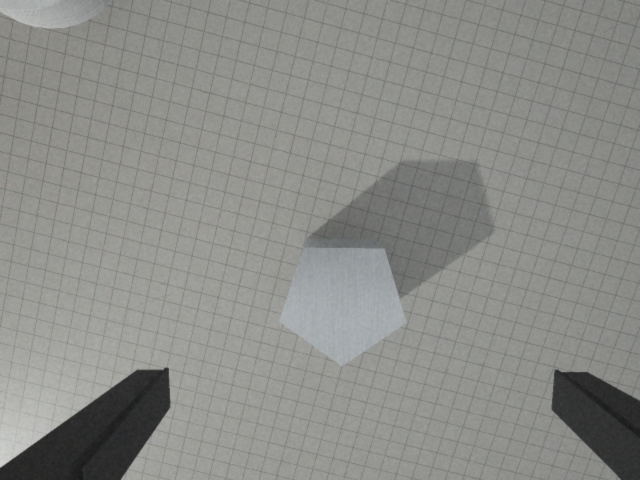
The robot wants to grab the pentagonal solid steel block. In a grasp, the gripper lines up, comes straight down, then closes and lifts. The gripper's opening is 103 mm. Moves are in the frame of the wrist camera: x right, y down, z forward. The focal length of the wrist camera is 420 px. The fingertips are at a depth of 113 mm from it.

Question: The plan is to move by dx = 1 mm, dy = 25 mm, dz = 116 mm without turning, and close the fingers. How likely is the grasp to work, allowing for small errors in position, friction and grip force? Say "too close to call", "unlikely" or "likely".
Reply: unlikely

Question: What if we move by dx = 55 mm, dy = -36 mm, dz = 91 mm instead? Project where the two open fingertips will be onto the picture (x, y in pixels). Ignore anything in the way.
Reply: (350, 247) and (562, 248)

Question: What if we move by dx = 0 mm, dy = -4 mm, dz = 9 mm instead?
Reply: (181, 363) and (535, 365)

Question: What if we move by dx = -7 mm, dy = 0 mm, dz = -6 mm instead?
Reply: (131, 396) and (537, 398)

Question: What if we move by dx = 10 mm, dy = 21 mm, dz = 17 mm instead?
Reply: (219, 436) and (553, 438)

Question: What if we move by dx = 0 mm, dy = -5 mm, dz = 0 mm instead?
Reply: (171, 368) and (553, 370)

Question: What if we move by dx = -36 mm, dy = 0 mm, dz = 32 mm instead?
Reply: (99, 355) and (397, 356)

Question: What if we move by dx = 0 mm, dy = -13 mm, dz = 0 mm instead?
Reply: (170, 337) and (552, 339)
